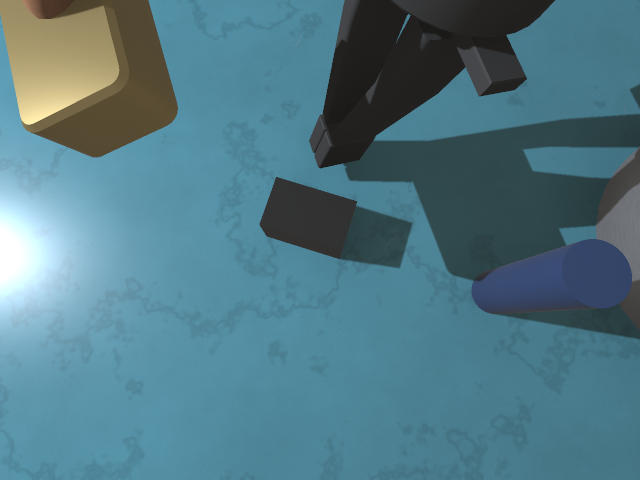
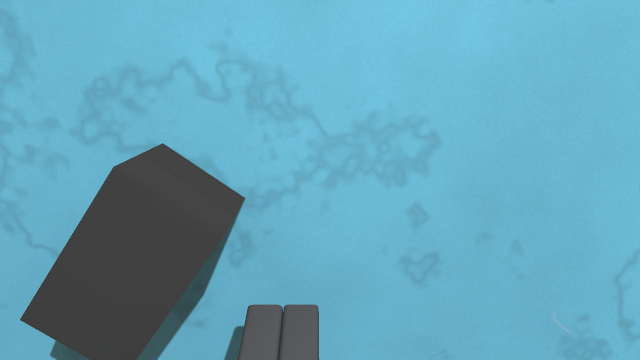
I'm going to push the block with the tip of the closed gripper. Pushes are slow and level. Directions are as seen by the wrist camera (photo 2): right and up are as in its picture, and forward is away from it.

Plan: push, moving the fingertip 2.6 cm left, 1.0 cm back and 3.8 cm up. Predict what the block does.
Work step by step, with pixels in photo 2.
The push goes from (285, 338) to (179, 200).
In photo 2, it goes mostly up.
The center of mass is at (144, 252). Projected to the push's height, it's at (147, 249).
The push's line passes right of the center of mass.
Pushing up, right of the center of mass, turns it counterclockwise.
Answer: It slides, and turns counterclockwise by about 35° (seen from above).
